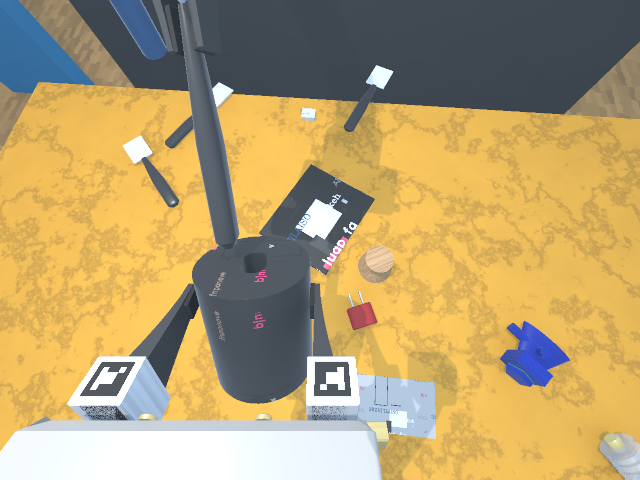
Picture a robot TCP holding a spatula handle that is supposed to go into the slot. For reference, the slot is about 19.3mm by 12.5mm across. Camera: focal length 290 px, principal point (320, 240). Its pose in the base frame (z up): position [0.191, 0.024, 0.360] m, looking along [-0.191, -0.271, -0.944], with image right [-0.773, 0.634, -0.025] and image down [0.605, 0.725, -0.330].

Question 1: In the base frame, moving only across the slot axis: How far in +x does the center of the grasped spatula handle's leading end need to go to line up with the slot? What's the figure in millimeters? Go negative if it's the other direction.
-8.3
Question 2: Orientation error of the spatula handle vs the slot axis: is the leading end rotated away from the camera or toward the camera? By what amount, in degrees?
toward, 6°
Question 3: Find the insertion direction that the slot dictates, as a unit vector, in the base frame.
[0.44, 0.51, -0.74]
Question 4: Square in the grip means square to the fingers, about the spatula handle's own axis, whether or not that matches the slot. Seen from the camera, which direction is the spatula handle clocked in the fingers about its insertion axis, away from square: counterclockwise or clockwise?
counterclockwise
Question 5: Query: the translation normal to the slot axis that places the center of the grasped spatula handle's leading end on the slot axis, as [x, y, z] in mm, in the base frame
[-8.3, 9.3, 1.5]
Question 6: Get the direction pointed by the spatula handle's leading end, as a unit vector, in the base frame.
[0.45, 0.60, -0.67]
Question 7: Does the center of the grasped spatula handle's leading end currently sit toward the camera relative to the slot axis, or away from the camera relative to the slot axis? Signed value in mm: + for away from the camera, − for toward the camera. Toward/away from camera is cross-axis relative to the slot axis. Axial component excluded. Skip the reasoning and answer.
6.2
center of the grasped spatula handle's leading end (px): (229, 245)
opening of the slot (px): (254, 262)
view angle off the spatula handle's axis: 69°
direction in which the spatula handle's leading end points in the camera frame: [0.05, 0.92, 0.38]
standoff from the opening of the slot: 8.5 mm
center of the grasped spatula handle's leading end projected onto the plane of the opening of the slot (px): (231, 259)
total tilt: 6°
